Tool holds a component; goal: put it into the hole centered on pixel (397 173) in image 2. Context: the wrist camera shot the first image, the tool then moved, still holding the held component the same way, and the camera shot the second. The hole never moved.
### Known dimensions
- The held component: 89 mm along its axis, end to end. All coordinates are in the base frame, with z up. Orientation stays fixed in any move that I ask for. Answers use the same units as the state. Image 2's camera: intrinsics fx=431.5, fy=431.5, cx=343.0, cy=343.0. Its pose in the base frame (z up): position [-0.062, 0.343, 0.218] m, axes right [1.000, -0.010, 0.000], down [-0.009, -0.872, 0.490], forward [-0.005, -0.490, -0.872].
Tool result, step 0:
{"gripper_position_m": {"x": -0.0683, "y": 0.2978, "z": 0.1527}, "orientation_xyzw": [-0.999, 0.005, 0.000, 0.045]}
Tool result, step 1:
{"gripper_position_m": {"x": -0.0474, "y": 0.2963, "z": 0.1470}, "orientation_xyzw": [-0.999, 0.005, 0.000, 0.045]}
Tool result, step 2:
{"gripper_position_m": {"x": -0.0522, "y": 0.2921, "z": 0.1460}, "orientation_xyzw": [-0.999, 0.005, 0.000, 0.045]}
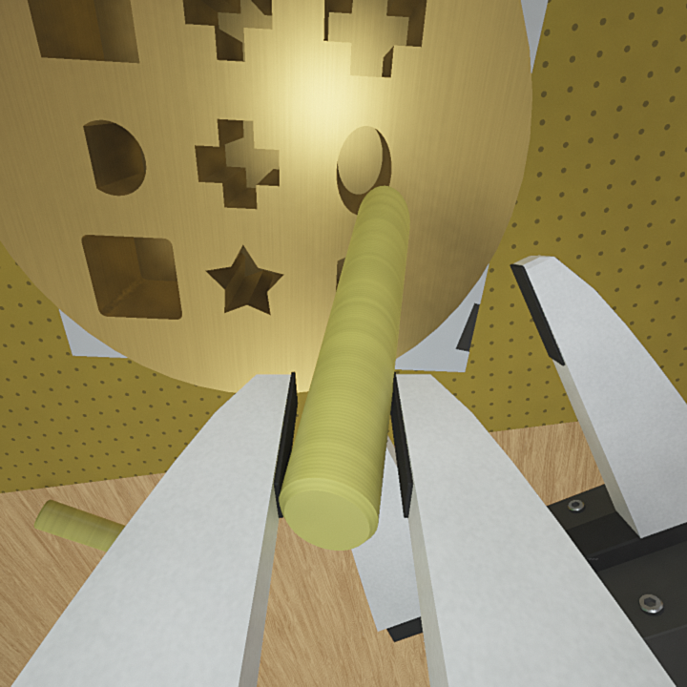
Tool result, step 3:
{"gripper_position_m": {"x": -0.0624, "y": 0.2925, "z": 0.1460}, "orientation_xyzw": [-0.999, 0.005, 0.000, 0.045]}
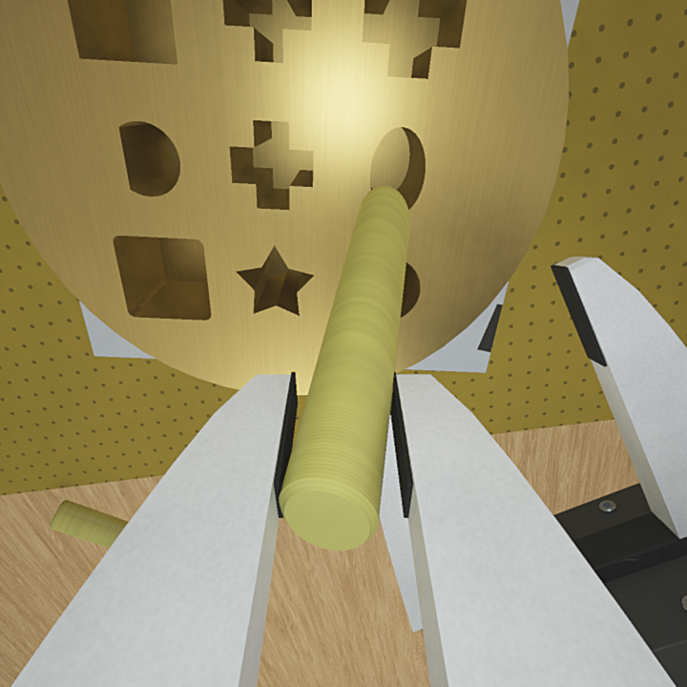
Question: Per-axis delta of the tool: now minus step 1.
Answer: {"x": -0.0150, "y": -0.0038, "z": -0.0010}

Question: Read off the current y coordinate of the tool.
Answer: 0.2925

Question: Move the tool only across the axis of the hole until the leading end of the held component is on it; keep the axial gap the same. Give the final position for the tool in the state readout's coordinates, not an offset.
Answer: {"x": -0.0576, "y": 0.3047, "z": 0.1460}
